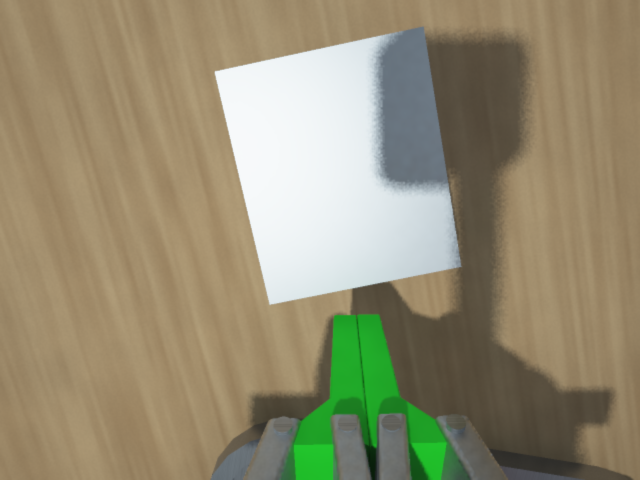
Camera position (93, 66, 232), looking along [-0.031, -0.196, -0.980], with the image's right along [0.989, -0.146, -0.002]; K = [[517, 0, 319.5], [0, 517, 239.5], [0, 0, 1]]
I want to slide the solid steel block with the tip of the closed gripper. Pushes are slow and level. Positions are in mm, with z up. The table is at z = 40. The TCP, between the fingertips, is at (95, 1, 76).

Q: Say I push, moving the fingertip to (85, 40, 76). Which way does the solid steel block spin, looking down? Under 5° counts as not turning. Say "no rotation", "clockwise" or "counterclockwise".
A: clockwise
